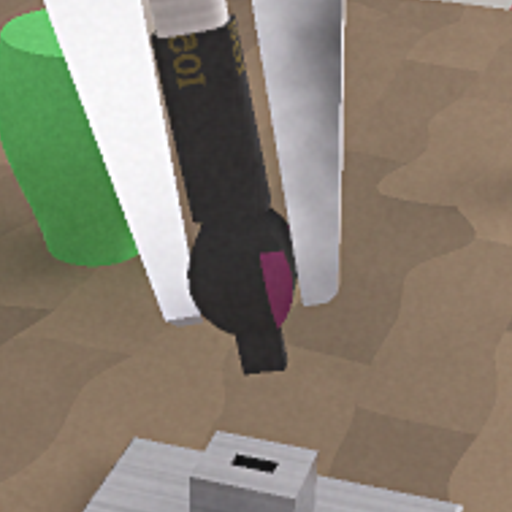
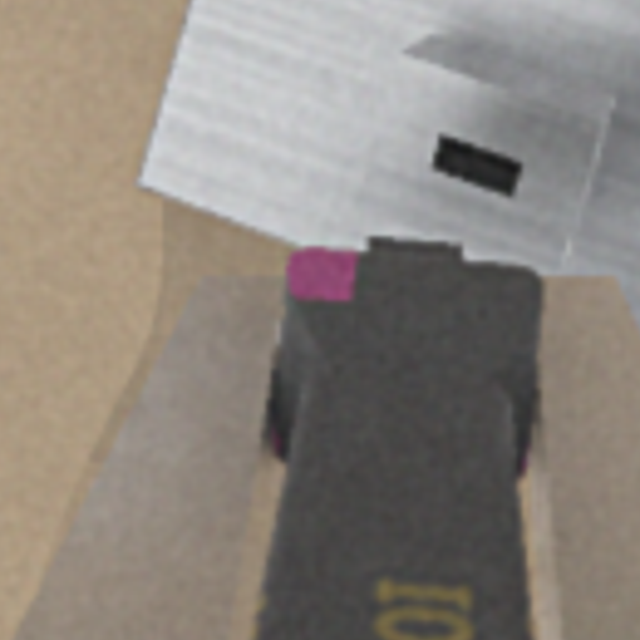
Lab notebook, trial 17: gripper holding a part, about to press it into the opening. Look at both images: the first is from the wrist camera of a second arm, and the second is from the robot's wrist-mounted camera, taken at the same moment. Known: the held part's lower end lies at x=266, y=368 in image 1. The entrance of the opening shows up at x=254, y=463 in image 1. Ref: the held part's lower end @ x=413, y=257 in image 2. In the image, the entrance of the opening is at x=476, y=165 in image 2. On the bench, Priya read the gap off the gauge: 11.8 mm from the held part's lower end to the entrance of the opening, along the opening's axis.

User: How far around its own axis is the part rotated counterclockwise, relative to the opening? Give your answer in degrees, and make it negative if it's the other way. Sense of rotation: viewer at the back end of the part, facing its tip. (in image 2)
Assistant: 11

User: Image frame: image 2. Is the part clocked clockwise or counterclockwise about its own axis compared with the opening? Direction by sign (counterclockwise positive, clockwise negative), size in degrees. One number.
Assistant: 11

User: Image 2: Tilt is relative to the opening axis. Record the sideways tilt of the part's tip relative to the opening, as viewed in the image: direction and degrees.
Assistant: Left, 12°

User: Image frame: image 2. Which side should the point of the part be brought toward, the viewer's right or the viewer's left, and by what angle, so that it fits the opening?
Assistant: The viewer's right, 12°

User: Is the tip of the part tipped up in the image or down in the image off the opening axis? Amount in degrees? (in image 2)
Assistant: Up, 4 deg

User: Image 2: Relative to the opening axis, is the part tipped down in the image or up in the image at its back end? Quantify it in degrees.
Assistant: Down, 4 deg

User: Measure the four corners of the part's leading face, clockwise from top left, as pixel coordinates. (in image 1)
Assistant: x=245, y=366, x=288, y=362, x=286, y=370, x=243, y=375

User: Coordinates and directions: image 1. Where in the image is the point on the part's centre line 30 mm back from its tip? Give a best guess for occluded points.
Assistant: x=210, y=109

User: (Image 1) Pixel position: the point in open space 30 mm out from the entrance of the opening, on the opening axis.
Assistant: x=260, y=229

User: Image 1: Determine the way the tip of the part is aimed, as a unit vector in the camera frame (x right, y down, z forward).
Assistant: [0.20, 0.83, 0.52]

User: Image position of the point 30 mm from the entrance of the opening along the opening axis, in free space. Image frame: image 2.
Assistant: x=332, y=334

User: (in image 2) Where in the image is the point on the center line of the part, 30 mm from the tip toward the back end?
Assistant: x=394, y=597

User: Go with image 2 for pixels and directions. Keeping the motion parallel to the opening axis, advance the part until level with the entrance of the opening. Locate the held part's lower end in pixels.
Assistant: x=459, y=200

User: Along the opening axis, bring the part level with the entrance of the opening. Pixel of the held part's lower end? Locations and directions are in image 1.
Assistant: x=263, y=453

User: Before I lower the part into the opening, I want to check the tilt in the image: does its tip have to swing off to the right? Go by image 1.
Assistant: No

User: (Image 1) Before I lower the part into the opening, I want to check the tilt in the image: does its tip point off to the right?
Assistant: Yes

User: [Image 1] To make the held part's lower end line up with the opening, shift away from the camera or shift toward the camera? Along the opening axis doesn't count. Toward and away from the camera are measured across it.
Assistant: Toward

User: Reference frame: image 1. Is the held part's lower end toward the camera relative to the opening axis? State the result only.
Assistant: No

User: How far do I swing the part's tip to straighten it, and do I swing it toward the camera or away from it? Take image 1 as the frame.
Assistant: 4°, away from the camera

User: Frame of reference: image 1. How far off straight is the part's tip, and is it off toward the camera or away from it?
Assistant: 4°, toward the camera
